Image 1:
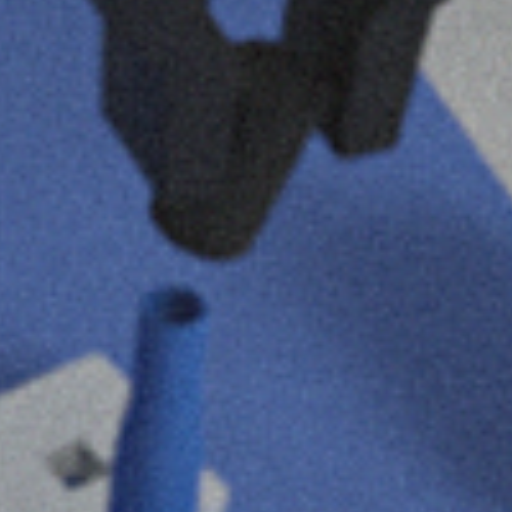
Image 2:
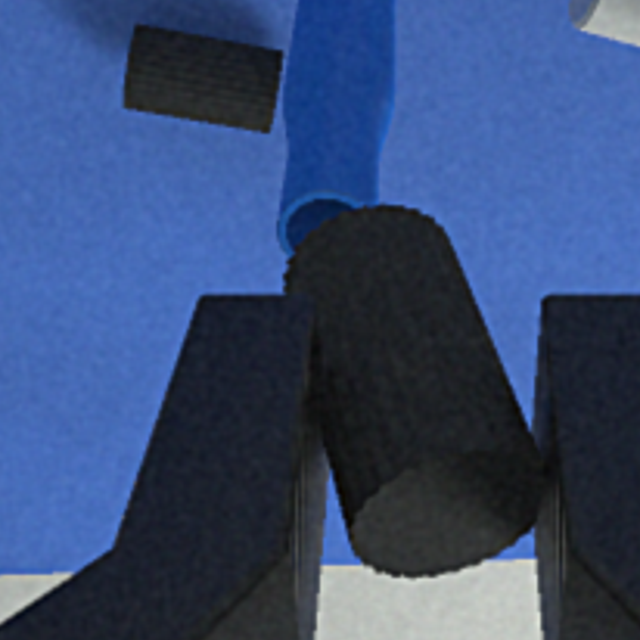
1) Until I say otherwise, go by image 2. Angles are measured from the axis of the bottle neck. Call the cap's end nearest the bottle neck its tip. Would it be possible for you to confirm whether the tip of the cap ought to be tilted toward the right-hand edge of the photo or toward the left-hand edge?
It ought to be tilted toward the right-hand edge.
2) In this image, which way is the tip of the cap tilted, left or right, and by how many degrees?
Left, 15 degrees
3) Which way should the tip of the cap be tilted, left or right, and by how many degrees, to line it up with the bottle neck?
Right, 15 degrees
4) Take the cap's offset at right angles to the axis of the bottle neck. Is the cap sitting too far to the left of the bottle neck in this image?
No
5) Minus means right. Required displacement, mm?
4.4 mm
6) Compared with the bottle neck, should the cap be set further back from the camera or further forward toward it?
Further back
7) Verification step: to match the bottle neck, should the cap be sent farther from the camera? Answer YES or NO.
YES
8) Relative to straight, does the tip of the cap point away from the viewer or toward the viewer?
toward
